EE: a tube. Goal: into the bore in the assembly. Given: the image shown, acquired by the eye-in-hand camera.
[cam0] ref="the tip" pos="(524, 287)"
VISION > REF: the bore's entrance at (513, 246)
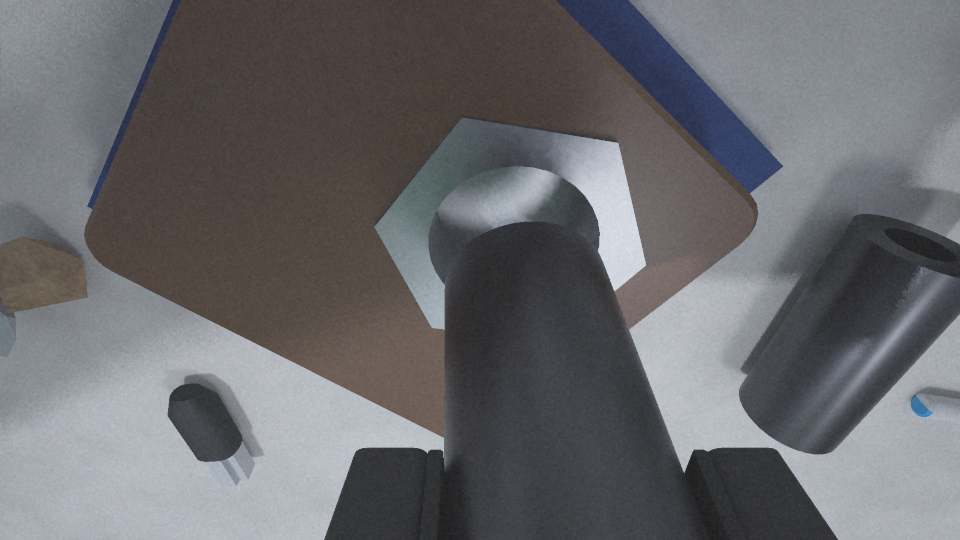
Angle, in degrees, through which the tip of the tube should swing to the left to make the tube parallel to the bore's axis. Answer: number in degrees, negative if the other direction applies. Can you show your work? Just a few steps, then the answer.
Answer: Tip at (524, 287)
30 mm back along its center line: (552, 441)
If it were straight, that would be at (542, 428)
The difference has a component of 8.9 px to the right
At about 7.82 px/mm, that's 8.9 / 7.82 = 1.1 mm
Its rear end leans asin(1.1 / 30) = 2° that way, so its tip points to the left
Answer: -2

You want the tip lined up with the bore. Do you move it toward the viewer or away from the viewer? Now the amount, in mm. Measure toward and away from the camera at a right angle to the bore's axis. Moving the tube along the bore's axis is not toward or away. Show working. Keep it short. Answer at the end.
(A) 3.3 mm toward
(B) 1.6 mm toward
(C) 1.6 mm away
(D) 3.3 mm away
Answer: Tip at (524, 287), bore at (513, 246)
Gap along the axis ≈ 11.5 mm
Pushed straight in, it lands at (520, 252)
Its miss has a component of 6.9 px away from the viewer
Scale that way ≈ 4.34 px/mm
Offset = 6.9 / 4.34 = 1.6 mm
Answer: B

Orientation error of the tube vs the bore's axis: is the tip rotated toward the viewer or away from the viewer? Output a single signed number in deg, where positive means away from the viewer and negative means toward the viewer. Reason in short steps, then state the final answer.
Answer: If it were straight, the tube would be seen about 37° from end-on
It's seen about 43° from end-on
Its rear end leans 43 - 37 = 6° away from the viewer, so its tip points toward the viewer
Answer: -6

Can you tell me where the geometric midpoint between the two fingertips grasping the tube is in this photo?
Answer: (563, 474)

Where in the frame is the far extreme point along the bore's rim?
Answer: (521, 312)

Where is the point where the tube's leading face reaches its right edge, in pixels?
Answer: (604, 276)

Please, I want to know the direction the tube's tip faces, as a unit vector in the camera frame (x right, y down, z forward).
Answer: [-0.05, -0.64, 0.77]

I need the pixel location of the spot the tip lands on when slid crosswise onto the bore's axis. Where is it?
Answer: (517, 281)

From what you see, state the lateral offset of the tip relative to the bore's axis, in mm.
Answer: 2.0 mm

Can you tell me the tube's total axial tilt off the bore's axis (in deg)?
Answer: 6°
